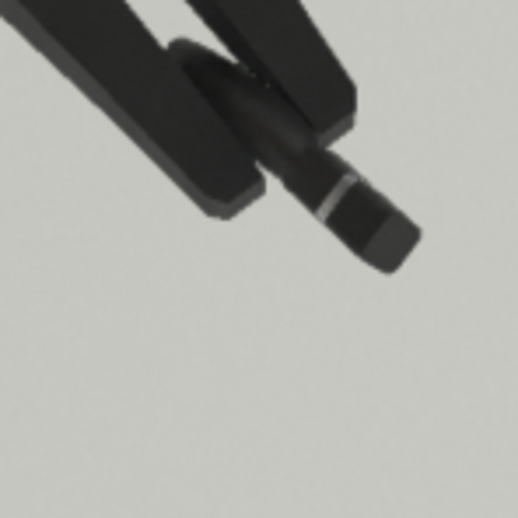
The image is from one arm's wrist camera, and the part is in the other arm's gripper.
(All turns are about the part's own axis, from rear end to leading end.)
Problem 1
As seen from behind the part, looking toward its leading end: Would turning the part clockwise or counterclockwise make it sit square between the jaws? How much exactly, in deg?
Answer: Counterclockwise, 23°
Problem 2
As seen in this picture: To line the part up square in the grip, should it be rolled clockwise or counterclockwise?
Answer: Clockwise
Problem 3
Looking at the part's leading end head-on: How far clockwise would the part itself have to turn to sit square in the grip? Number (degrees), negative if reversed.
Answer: +23
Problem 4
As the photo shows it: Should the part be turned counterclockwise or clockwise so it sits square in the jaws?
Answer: Clockwise
